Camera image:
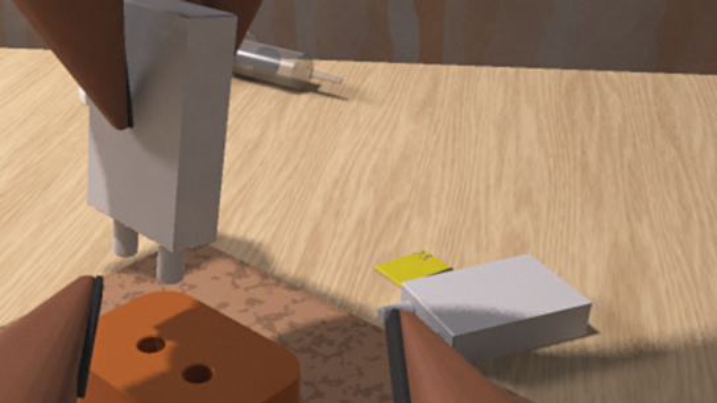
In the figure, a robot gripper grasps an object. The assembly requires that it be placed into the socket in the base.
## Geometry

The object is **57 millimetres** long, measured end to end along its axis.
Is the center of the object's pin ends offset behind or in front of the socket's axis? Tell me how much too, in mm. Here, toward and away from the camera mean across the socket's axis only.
4 mm behind

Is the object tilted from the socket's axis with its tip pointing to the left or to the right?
Left

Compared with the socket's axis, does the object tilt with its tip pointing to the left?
Yes

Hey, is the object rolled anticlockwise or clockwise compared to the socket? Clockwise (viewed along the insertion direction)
Clockwise

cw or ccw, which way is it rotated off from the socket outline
cw

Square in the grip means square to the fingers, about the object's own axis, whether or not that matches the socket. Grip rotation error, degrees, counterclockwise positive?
+8°

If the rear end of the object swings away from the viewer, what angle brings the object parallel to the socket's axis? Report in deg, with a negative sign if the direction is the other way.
-6

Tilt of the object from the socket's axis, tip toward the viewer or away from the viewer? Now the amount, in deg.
6° toward

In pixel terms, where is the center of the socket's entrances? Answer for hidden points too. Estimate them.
[174, 358]

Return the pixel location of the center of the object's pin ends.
[146, 266]

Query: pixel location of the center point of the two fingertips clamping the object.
[162, 115]

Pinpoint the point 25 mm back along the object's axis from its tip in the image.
[152, 159]

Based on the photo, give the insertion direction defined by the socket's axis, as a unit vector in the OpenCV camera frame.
[0.07, 0.82, 0.57]

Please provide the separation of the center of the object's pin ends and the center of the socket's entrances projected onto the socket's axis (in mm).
24

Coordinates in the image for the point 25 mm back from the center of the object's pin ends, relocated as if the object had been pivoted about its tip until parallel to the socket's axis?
[135, 164]

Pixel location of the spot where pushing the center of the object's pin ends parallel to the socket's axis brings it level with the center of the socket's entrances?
[156, 351]

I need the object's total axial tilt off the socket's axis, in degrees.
11
